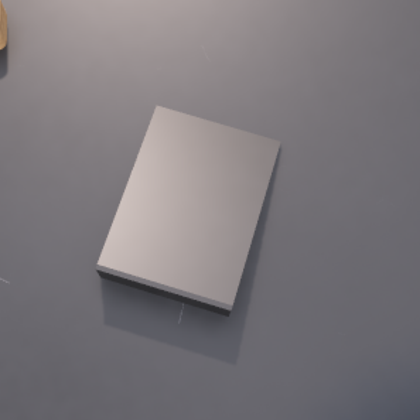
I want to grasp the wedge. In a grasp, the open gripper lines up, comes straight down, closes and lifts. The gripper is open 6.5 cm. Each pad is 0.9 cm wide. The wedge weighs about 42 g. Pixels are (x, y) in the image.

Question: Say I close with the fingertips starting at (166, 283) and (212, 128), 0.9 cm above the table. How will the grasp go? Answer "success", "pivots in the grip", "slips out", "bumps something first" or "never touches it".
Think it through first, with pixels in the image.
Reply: Way in: a finger hits the wedge at (175, 288).
Answer: bumps something first
